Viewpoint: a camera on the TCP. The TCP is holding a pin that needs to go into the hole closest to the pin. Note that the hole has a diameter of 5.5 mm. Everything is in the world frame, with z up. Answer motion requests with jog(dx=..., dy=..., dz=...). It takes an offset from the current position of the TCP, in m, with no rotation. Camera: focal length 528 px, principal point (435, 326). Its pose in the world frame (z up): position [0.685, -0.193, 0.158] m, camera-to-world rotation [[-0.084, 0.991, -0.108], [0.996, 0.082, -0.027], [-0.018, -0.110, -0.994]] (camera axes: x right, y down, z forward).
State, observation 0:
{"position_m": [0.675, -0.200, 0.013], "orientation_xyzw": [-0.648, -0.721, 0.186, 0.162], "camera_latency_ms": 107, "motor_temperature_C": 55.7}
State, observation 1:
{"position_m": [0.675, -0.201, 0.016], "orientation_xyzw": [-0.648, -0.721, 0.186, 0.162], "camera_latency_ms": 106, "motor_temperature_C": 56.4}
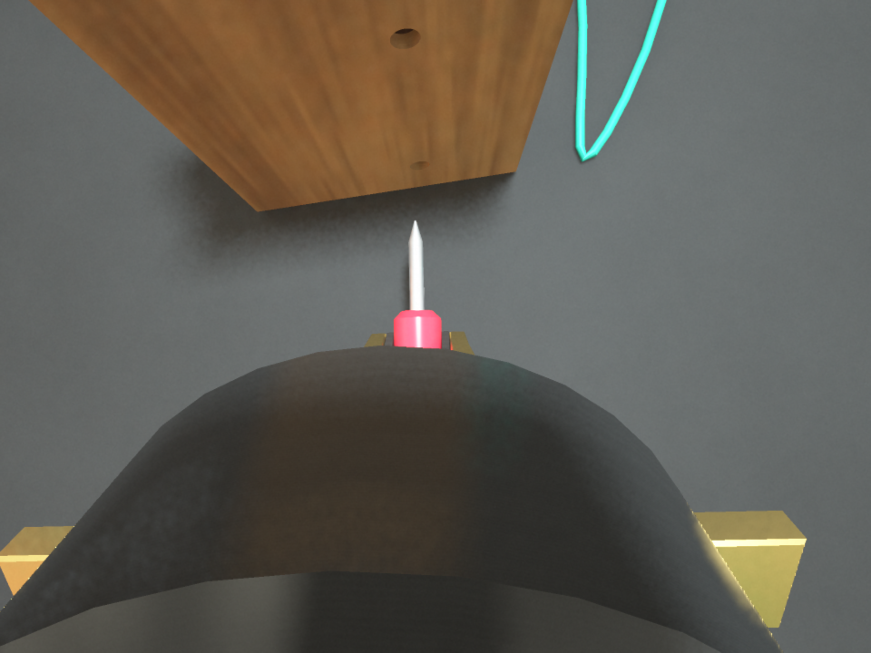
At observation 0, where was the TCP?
[0.675, -0.200, 0.013]
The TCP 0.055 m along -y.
jog(dx=0.000, dy=-0.055, dz=0.000)
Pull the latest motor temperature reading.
56.4 C
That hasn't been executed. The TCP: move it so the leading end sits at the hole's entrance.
jog(dx=-0.017, dy=-0.001, dz=-0.005)
